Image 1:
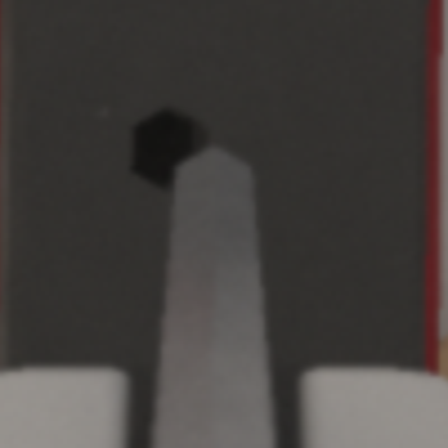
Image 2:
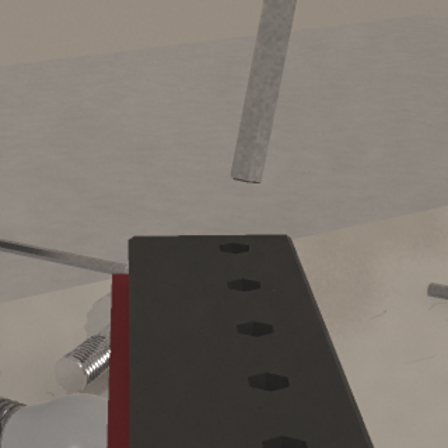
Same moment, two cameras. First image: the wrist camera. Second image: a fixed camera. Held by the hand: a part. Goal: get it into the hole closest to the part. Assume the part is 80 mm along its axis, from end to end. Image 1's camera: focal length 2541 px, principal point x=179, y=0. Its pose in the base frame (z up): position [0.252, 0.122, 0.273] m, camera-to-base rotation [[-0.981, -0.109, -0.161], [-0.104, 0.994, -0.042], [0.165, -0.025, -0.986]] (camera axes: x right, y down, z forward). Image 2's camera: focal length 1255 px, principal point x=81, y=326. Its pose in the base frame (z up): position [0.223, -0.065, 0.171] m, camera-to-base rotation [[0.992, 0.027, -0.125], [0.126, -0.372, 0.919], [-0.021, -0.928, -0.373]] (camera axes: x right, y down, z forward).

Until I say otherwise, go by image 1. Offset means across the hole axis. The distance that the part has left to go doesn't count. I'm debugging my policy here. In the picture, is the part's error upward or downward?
Downward
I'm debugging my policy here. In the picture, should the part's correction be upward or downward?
Upward
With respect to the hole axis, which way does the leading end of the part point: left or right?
Right
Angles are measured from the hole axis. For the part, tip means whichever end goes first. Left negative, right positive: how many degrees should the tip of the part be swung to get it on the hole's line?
-10°
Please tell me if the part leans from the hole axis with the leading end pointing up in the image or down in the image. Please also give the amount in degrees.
Up, 8°
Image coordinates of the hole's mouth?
x=169, y=149
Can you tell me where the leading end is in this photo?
x=214, y=187
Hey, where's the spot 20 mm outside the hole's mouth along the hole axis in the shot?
x=222, y=160
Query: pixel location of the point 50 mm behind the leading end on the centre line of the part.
x=213, y=408
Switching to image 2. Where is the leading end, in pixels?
x=245, y=180
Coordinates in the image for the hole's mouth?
x=243, y=285
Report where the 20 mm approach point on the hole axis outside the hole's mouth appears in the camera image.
x=247, y=163
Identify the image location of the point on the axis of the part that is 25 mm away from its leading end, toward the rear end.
x=276, y=18
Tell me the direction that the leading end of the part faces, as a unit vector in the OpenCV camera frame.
[-0.16, 0.96, 0.24]
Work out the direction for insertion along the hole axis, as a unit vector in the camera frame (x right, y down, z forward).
[0.02, 0.93, 0.37]
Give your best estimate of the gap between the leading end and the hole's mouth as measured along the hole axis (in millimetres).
16.8 mm
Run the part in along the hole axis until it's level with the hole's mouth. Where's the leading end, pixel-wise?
x=242, y=281
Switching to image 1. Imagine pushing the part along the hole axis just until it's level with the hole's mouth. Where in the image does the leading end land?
x=170, y=175
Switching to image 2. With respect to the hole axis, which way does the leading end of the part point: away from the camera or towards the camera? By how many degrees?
Towards, 9°
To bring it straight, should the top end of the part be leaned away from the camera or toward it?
Lean it 9 degrees toward the camera.
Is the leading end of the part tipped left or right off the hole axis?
Left
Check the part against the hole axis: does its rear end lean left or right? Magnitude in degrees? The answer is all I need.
Right, 9°
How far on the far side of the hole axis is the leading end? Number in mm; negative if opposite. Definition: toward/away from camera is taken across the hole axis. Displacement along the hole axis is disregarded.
1.8
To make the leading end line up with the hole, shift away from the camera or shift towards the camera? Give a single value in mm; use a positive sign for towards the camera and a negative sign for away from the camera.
1.8
